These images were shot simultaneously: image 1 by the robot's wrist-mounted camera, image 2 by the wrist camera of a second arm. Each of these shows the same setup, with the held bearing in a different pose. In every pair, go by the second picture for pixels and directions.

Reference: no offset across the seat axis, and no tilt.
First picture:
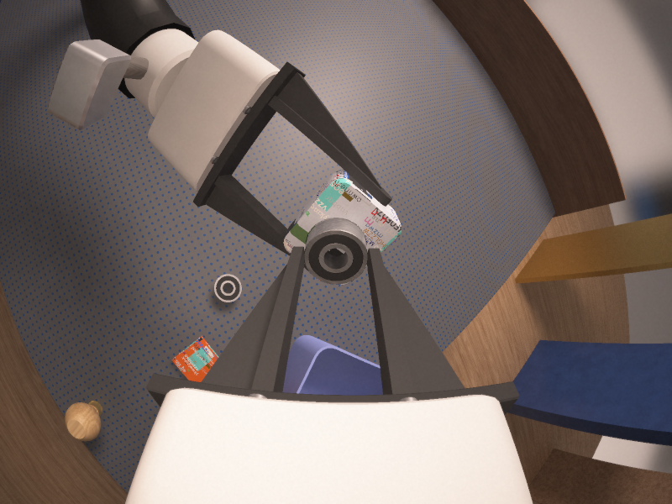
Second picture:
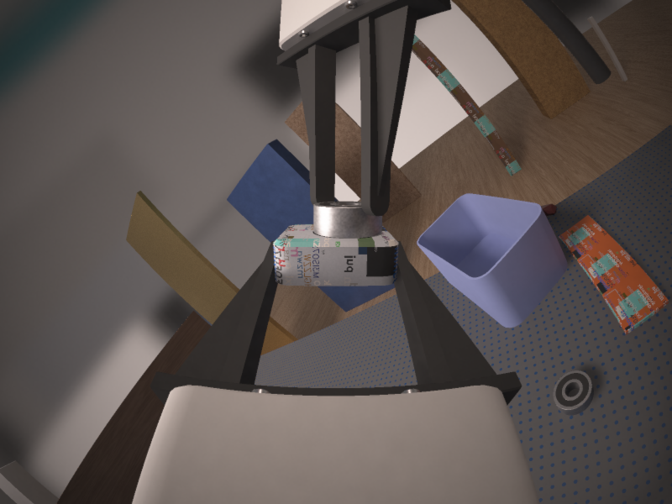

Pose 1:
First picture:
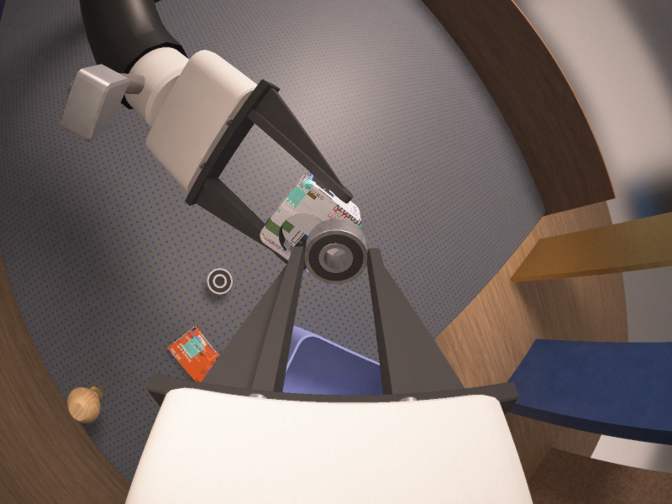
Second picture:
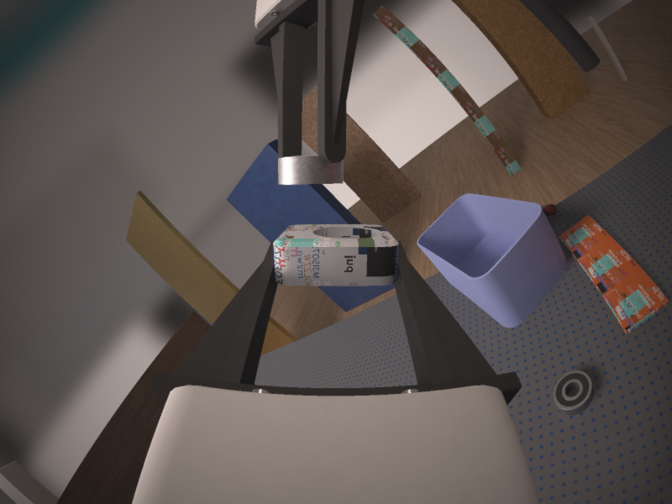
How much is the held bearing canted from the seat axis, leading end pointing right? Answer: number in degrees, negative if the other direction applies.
0

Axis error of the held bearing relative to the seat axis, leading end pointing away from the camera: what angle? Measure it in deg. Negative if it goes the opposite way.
0
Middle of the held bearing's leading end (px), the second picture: (310, 183)
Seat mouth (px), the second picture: (347, 231)
